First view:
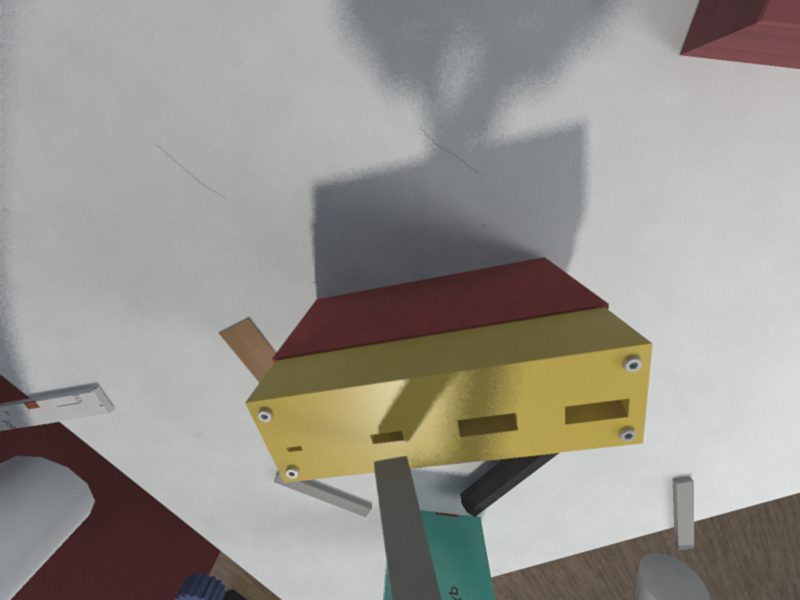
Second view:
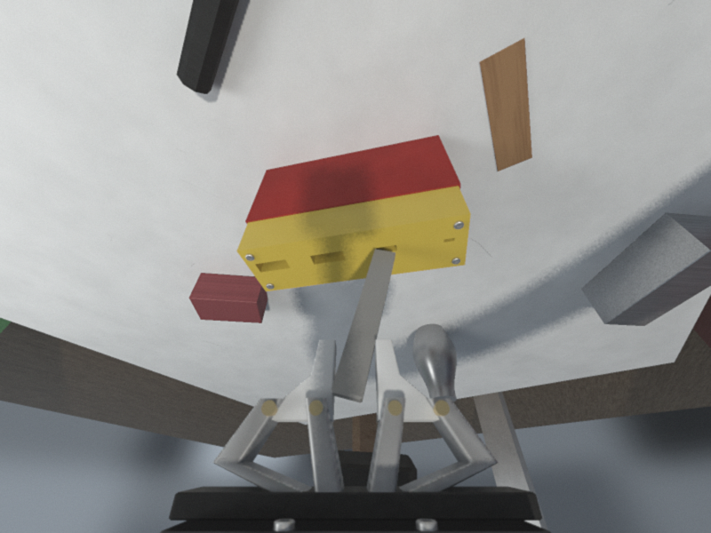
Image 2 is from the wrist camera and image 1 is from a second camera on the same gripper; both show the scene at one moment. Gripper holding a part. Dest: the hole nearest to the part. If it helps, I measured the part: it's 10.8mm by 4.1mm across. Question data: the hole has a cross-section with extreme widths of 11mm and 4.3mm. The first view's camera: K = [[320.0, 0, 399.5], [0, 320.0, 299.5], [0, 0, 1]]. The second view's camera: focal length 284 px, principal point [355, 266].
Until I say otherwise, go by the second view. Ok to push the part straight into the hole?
Not yet. Swing the part's rear end 13° right and 7° away from the camera, pivoting on its tip. Twist it 12° counterclockwise, as seen from its rear end. Move the part 1.0 mm right and 3.6 mm away from the camera. Then slide it straight in.
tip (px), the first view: [390, 461]
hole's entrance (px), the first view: [387, 437]
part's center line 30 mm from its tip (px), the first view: [411, 572]
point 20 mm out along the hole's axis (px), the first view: [380, 493]
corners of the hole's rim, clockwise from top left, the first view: [369, 434], [401, 430], [404, 440], [372, 444]
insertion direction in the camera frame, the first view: [0.05, -0.39, 0.92]
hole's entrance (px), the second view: [386, 249]
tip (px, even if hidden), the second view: [385, 253]
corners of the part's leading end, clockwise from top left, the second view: [376, 249], [394, 252], [393, 256], [376, 253]
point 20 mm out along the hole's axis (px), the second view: [389, 277]
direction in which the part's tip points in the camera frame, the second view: [0.24, -0.66, 0.71]
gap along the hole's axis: 6.3 mm
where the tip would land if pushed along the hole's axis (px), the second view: [384, 244]
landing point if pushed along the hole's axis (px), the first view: [391, 445]

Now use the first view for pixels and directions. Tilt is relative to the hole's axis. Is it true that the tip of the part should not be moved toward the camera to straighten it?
Yes

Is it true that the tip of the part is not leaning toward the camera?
No

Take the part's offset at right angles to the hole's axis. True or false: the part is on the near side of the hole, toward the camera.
False

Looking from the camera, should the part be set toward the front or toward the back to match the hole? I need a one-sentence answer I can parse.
It should be set toward the front.
